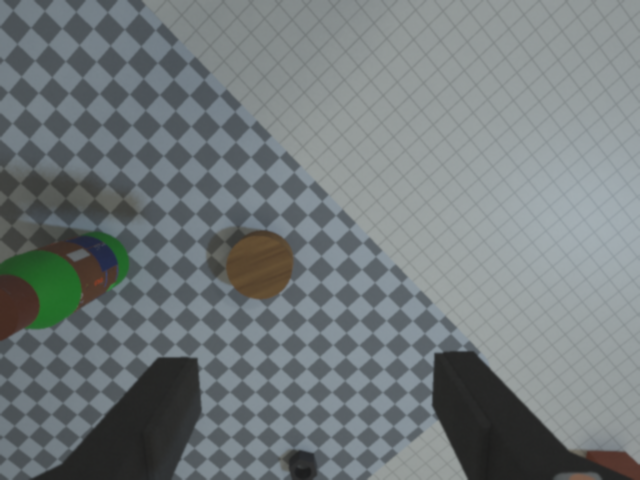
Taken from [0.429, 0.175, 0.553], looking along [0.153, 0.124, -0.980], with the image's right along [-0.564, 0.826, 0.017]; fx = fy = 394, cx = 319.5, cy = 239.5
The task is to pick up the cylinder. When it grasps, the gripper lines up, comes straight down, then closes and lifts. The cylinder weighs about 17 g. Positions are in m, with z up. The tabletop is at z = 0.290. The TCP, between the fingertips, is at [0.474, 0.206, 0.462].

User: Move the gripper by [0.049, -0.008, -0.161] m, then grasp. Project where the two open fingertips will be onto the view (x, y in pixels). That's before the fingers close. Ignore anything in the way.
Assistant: [220, 299] and [308, 297]

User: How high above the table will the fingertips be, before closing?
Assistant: 0.010 m

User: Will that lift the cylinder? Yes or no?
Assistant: No

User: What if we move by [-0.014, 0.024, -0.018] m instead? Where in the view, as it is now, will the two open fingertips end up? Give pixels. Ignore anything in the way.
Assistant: [310, 355] and [506, 351]

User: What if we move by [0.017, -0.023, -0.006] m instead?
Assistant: [100, 374] and [320, 370]

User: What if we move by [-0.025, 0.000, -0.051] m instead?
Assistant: [274, 256] and [432, 253]

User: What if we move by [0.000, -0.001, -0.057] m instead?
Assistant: [239, 302] and [389, 300]

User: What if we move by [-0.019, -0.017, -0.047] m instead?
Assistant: [223, 245] and [387, 242]

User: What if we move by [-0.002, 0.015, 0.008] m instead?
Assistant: [250, 430] and [498, 424]
